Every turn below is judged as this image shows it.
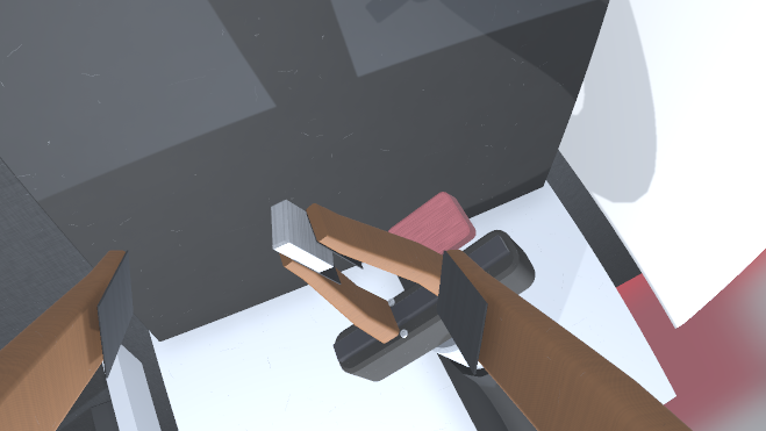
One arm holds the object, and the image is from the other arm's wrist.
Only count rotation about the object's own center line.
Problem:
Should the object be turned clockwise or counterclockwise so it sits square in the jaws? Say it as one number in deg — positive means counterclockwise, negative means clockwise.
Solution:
+15
